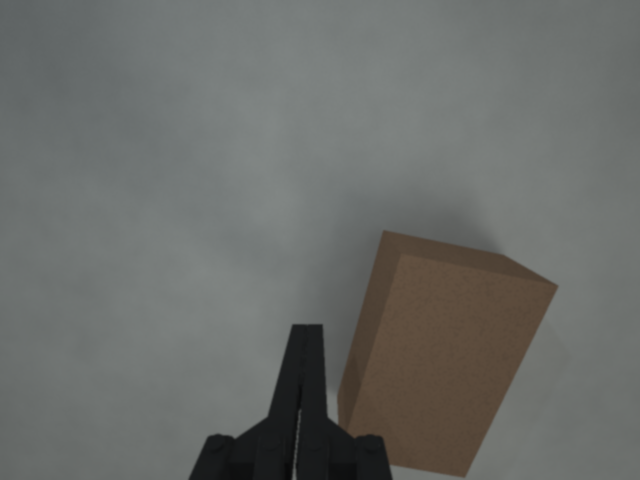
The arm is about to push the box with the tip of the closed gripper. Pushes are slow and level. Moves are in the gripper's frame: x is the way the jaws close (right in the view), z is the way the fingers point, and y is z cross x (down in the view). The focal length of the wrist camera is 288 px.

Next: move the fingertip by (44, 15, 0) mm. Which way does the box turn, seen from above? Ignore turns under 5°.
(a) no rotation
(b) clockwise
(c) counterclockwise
a
